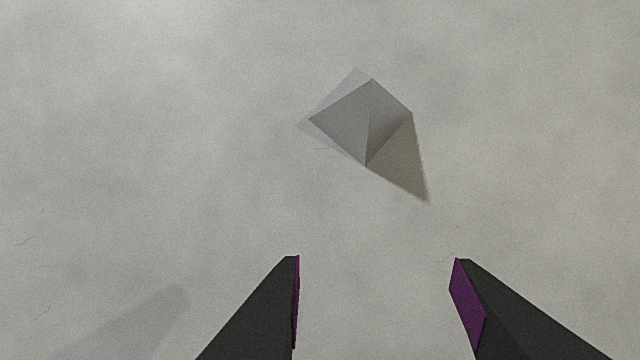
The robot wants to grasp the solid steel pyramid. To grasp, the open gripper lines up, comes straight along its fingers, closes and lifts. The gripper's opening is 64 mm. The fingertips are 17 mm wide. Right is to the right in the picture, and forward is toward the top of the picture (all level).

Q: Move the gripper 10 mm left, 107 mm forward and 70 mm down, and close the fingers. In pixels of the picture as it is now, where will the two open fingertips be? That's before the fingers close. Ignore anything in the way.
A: (291, 92) and (390, 94)

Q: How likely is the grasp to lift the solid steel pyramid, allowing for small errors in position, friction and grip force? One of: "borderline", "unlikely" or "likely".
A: unlikely
